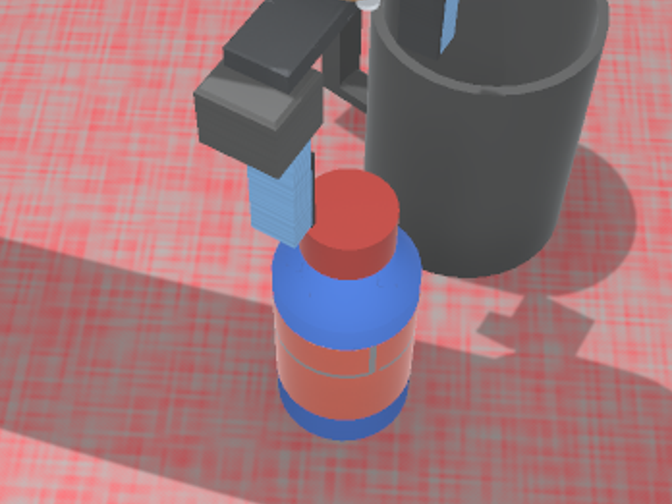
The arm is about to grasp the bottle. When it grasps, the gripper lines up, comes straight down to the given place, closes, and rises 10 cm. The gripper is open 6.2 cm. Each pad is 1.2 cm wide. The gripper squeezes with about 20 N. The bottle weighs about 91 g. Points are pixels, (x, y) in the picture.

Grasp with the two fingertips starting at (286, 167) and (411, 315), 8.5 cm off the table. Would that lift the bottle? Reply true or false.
true
